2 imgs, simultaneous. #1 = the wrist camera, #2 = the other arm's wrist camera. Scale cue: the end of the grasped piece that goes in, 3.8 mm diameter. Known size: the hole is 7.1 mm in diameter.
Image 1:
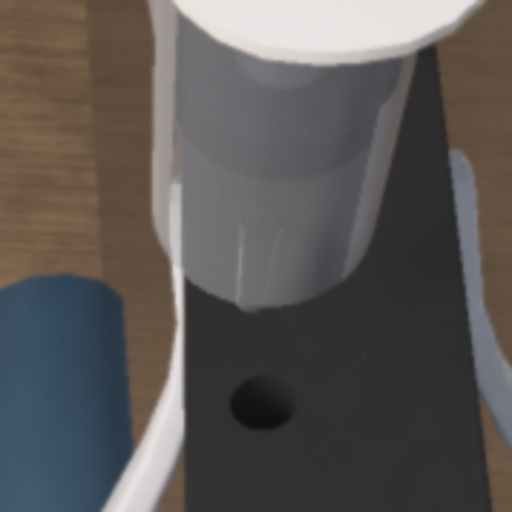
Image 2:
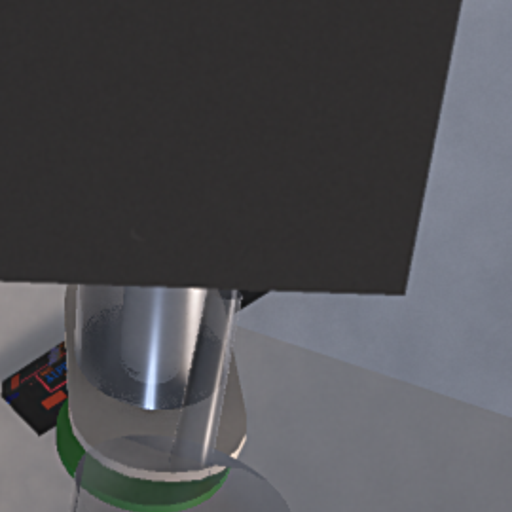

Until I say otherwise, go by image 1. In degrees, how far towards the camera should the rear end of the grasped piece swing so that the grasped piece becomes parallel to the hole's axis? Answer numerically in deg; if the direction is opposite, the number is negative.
-15
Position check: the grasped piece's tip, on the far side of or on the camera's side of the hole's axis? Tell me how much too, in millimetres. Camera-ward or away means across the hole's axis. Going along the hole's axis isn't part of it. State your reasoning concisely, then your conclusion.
Image 1: tip at [251, 298], hole at [263, 402]
Image 2: tip at [224, 291], hole at [246, 160]
Let g be the gap along the axis, d the offset away from image 1's camera, and s the offset to the right in image 1
s ≈ 0.3 mm
In image 1 it looks 10.5 mm out along the axis: 0.57 g + 0.82 d = 10.5
In image 2 it looks 11.8 mm out along the axis: 0.83 g - 0.56 d + 0.07 s = 11.8
Solving: g = 15.5 mm, d = 2.0 mm
Answer: far side, 2.0 mm
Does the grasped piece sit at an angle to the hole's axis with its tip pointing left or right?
left
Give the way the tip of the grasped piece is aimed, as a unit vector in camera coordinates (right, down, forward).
[0.10, 0.43, 0.90]
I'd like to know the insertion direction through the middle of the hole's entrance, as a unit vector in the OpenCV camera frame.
[0.22, 0.63, 0.75]
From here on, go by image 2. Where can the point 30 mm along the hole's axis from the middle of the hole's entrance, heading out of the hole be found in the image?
[215, 427]
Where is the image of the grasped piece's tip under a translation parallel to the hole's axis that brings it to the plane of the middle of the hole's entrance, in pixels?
[241, 147]
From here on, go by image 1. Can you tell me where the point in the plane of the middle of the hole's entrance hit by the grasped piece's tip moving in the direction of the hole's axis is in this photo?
[264, 387]
